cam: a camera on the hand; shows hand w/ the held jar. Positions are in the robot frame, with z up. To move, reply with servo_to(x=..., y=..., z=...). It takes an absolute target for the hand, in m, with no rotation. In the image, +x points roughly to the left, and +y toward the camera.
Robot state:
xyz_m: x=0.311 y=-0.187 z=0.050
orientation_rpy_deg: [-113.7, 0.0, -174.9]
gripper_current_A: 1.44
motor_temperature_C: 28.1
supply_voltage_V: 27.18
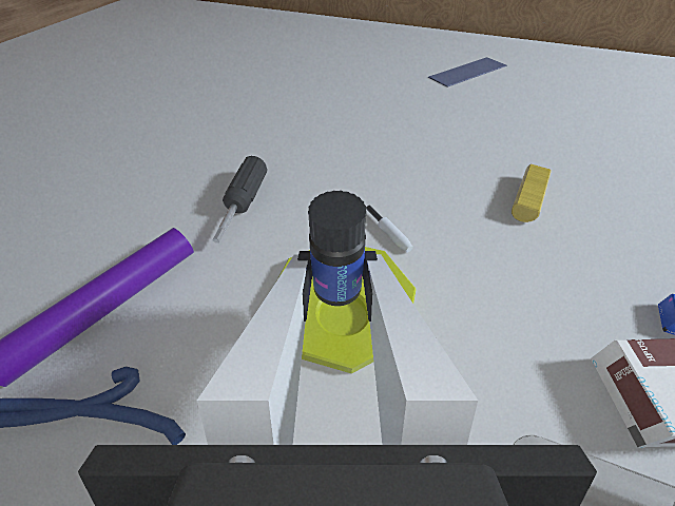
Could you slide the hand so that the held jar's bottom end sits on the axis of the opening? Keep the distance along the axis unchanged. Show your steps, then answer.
Now at x=0.311 y=-0.187 z=0.050
Move by x=-0.003 y=-0.004 z=0.000
x: 0.311 - 0.003 = 0.308
y: -0.187 - 0.004 = -0.191
z: 0.050 + 0.000 = 0.050
Answer: servo_to(x=0.308, y=-0.191, z=0.050)
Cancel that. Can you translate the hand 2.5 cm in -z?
servo_to(x=0.311, y=-0.187, z=0.025)
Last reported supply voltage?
27.18 V
